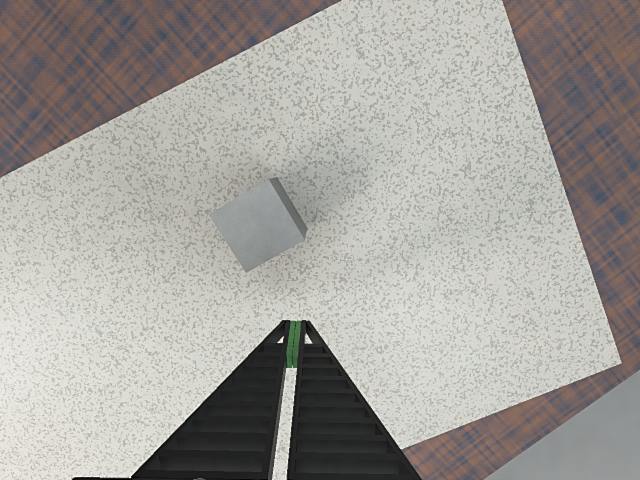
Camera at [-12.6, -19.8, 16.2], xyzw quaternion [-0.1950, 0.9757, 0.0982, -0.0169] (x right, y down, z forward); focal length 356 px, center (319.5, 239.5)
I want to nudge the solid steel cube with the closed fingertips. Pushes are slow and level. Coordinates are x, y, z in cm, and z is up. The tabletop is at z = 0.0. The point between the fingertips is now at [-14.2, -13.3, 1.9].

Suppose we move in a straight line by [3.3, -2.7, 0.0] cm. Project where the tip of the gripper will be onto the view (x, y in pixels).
[245, 239]

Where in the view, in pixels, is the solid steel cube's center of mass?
[262, 222]

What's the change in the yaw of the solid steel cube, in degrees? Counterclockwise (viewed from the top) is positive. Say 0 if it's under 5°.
-35
